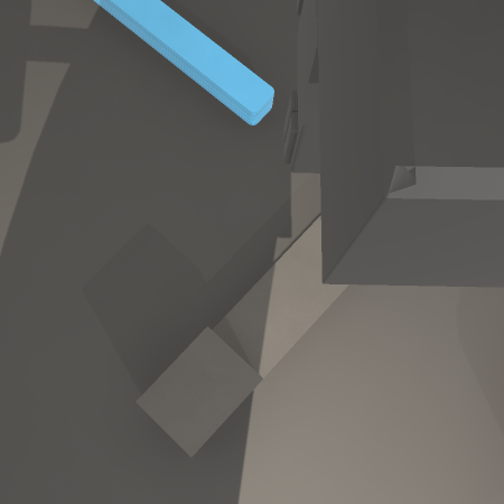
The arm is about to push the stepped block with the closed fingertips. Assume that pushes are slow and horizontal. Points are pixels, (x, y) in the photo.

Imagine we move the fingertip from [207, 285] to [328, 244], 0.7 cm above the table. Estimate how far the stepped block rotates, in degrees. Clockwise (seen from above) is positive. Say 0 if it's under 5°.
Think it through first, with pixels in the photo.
In the photo, it goes mostly right.
The center of mass is at [249, 341].
The push's line passes above the center of mass.
Pushing right, above the center of mass, turns it clockwise.
Answer: 13
